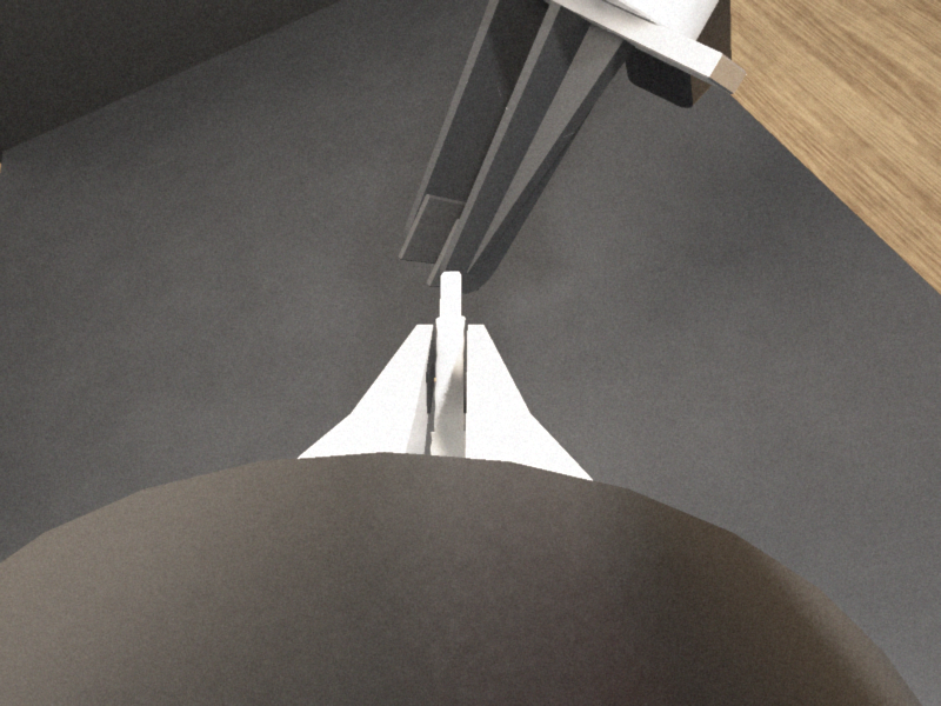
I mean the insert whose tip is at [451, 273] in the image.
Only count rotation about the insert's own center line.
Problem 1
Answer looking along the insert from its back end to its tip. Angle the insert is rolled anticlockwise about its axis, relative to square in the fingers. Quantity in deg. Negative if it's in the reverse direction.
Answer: 8

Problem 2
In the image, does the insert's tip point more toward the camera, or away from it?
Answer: Away
